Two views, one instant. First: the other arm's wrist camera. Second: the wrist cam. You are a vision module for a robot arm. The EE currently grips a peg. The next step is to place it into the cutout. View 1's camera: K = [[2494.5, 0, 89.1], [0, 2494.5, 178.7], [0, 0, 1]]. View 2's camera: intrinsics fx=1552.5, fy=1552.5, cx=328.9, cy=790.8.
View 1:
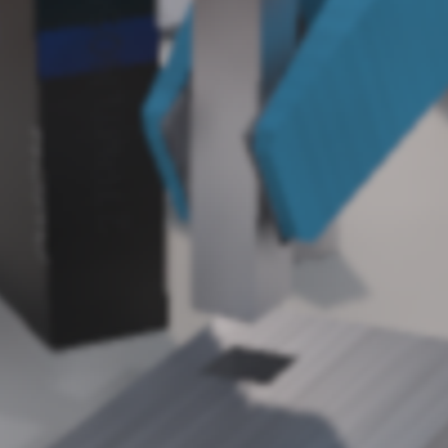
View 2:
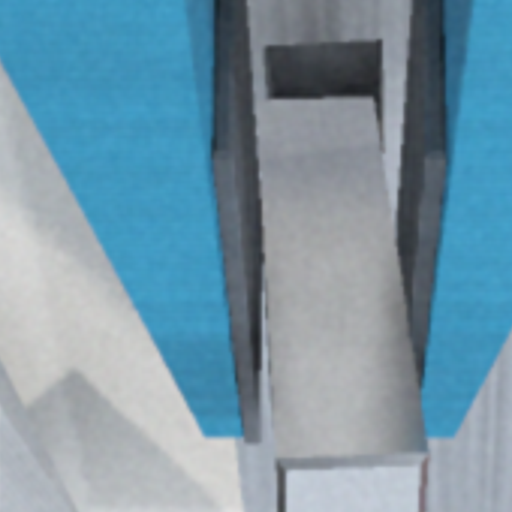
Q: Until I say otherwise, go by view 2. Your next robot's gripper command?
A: Tilt the peg's back end 2.3° to the left, pivoting on its tip. Twist it 2.6° anticlockwise, as seen from its back end. Move the peg 1.0 mm to the right. Then push it straight in.

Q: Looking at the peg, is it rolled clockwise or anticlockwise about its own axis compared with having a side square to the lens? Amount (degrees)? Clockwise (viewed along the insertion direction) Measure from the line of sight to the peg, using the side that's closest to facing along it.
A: Clockwise, 5.1°
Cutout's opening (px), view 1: [249, 365]
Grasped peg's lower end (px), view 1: [240, 306]
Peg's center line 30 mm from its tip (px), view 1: [243, 67]
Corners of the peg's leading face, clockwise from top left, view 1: [196, 310], [228, 288], [284, 301], [253, 324]
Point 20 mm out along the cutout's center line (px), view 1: [246, 209]
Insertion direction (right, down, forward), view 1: [0.04, 0.94, 0.34]
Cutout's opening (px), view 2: [325, 101]
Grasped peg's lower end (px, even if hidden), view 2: [314, 151]
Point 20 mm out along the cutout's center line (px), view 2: [330, 237]
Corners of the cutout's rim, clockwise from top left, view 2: [262, 46], [382, 39], [384, 154], [271, 160]
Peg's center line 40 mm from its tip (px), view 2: [348, 487]
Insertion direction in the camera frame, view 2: [-0.02, -0.77, 0.64]
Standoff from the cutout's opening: 7.6 mm
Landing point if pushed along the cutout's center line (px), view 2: [313, 103]
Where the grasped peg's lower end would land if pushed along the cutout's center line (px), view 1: [241, 364]

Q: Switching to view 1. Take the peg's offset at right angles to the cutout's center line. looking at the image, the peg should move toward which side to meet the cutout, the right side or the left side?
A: the right side

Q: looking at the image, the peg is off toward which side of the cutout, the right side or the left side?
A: the left side
